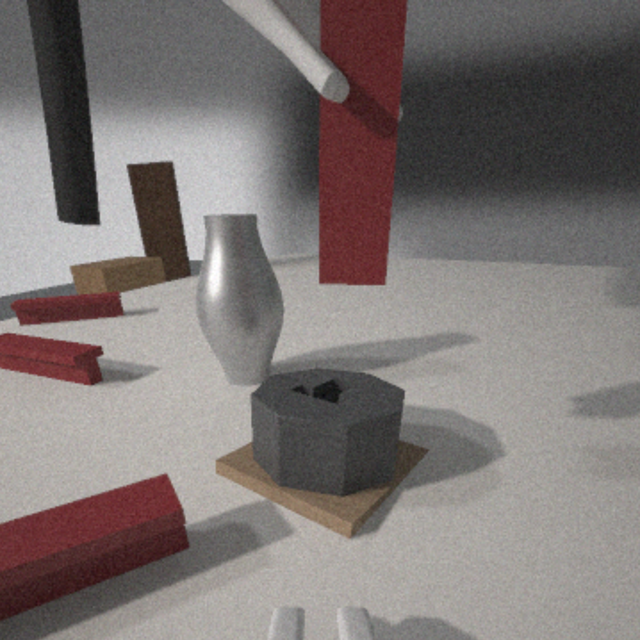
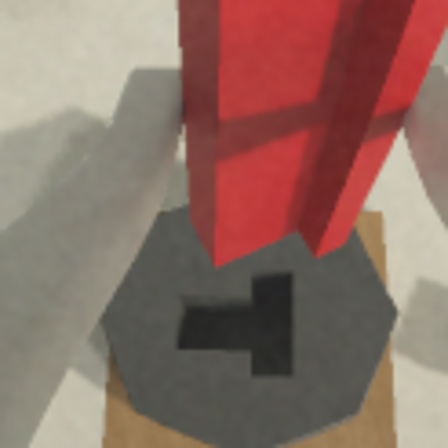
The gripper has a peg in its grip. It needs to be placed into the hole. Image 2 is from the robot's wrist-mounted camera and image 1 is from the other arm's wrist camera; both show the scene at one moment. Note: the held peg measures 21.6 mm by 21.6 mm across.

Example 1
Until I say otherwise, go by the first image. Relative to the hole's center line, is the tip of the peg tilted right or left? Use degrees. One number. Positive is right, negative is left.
1.7
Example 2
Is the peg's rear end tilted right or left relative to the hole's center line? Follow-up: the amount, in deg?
left, 1.7°
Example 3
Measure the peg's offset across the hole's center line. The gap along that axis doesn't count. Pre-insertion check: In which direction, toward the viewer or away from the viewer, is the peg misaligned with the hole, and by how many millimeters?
Toward the viewer, 10.6 mm
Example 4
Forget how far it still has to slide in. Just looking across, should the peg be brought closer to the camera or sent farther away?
farther away
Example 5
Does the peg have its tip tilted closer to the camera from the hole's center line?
no
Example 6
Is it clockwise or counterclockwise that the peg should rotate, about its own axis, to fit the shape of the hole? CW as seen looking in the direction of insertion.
clockwise
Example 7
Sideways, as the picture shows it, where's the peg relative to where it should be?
Too far right
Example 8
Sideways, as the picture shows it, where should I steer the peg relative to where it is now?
Further left
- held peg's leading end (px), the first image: (354, 279)
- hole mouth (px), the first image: (330, 389)
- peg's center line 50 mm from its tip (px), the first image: (361, 98)
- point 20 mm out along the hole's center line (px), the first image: (332, 341)
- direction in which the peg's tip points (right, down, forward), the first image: [0.01, 0.88, 0.47]
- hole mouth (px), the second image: (234, 323)
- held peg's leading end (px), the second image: (259, 219)
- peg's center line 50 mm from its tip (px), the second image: (278, 101)
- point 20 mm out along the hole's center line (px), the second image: (231, 306)
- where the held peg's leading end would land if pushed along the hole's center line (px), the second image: (261, 276)
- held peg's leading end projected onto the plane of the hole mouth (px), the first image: (346, 399)
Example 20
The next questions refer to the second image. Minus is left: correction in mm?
-5.5 mm
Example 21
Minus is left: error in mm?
5.5 mm
